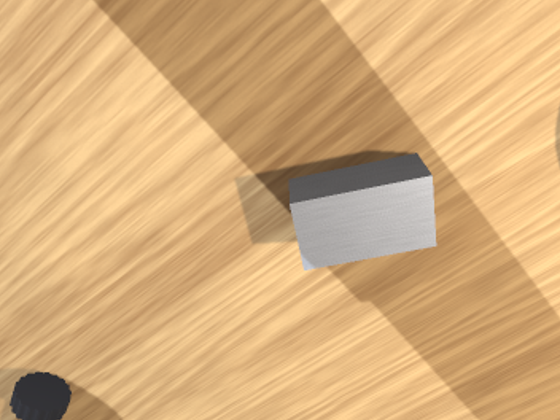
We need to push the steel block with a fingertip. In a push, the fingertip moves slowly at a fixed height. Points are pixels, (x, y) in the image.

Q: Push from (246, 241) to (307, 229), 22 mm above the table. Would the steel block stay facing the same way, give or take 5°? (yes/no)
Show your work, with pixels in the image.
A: In the image, it goes mostly right.
The center of mass is at (360, 211). Projected to the push's height, it's at (362, 218).
The push's line passes through the center of mass.
Pushing right, through the center of mass, slides it with almost no turn.
Answer: yes
